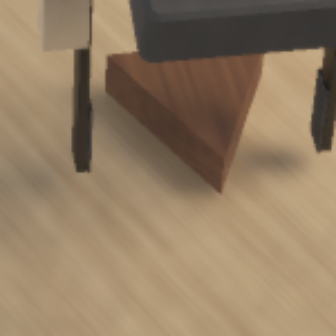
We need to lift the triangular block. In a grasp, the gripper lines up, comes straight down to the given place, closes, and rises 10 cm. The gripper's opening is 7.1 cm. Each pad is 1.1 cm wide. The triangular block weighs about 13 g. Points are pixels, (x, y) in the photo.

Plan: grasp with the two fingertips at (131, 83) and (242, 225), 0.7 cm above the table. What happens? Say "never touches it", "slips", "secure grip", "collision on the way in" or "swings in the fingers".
collision on the way in
